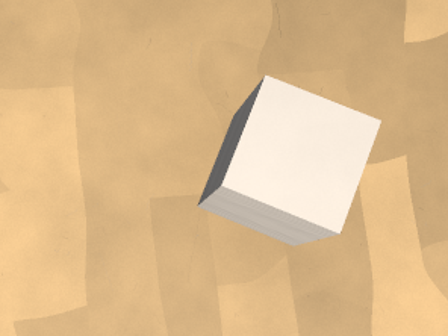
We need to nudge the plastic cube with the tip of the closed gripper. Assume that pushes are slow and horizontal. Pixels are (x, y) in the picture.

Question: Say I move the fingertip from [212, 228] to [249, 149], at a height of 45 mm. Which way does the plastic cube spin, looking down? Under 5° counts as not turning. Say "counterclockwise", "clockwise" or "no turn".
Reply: clockwise
